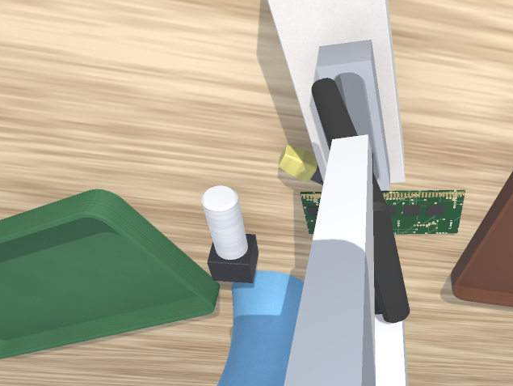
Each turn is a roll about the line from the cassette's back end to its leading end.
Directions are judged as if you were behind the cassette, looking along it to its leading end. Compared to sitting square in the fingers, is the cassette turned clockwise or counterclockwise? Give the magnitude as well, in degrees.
0 degrees

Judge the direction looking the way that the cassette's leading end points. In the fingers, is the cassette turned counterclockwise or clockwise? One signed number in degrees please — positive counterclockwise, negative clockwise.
0
